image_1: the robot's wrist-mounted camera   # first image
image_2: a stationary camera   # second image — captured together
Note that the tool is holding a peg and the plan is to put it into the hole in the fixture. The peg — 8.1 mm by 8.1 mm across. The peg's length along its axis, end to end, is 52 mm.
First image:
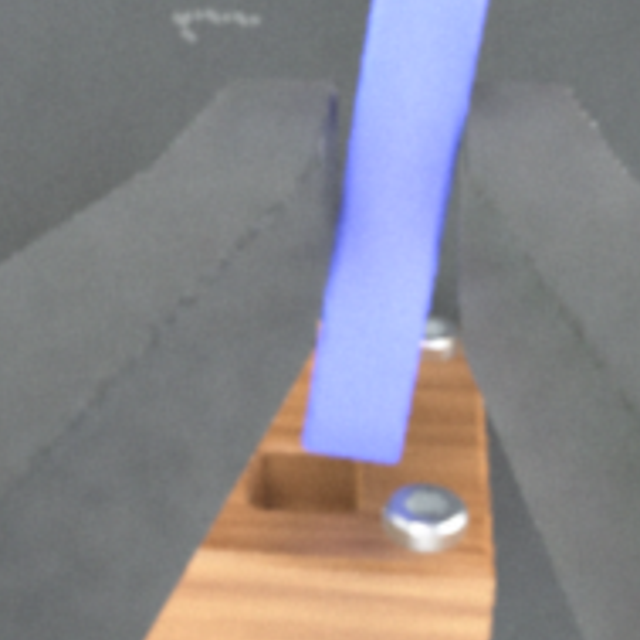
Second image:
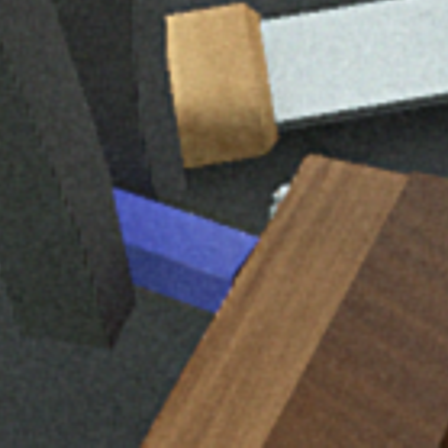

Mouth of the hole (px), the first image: x=307, y=477
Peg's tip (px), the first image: x=353, y=428
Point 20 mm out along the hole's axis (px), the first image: x=318, y=262
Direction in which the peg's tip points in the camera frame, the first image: [-0.17, 0.93, 0.34]
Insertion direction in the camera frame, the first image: [-0.07, 0.95, 0.29]
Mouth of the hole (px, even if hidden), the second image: x=267, y=300
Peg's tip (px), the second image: x=247, y=279
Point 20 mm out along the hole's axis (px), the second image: x=126, y=269
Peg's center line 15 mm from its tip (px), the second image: x=147, y=244
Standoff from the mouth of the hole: 4 mm
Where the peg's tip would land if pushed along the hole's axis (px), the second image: x=279, y=286
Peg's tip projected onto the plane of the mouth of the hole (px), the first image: x=350, y=473
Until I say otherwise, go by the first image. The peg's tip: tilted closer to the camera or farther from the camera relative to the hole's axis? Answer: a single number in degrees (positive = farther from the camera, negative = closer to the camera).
3
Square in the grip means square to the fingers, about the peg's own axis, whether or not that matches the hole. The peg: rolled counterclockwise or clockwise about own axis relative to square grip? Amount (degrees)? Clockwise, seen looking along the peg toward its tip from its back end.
0°
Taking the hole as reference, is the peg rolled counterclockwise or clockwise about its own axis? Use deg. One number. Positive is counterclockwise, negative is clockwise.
0
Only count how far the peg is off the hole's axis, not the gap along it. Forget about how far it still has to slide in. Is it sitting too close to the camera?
No
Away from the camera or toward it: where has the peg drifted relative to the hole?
Away from it
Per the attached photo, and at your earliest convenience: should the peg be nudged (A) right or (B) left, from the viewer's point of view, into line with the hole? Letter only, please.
B
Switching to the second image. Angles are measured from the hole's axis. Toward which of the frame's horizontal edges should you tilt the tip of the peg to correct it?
Toward the top edge
